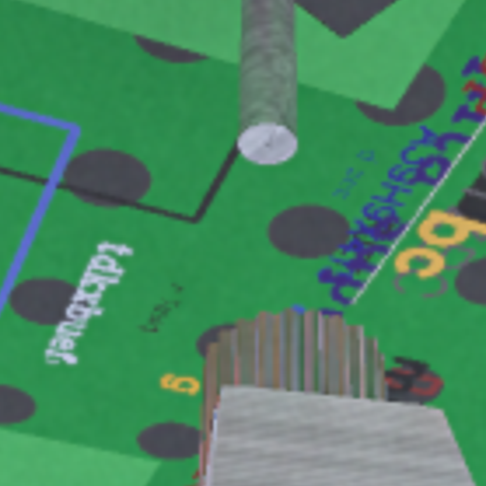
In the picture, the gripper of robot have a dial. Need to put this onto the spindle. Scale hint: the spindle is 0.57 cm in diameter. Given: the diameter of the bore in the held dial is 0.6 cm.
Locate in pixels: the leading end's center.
(294, 366)
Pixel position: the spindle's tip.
(267, 144)
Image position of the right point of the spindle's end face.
(297, 144)
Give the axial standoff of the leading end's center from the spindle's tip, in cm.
2.59
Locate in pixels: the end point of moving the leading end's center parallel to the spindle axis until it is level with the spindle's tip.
(293, 149)
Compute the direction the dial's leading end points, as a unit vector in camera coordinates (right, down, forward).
[0.00, -0.79, 0.61]
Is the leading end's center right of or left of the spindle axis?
Right
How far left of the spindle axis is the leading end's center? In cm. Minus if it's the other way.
-0.25
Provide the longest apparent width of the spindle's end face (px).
58
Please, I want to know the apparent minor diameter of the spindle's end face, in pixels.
40
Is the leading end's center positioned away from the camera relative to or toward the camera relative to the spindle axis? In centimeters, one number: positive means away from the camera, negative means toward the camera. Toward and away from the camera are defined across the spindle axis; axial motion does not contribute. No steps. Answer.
+0.08
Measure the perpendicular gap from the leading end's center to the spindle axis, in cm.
0.26
